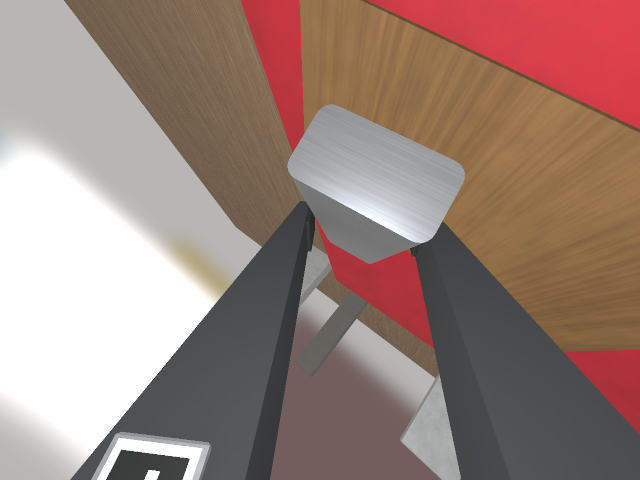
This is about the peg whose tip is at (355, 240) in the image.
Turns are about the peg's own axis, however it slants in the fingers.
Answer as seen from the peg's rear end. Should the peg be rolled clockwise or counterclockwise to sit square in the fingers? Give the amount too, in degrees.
27° counterclockwise

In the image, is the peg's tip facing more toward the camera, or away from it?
away
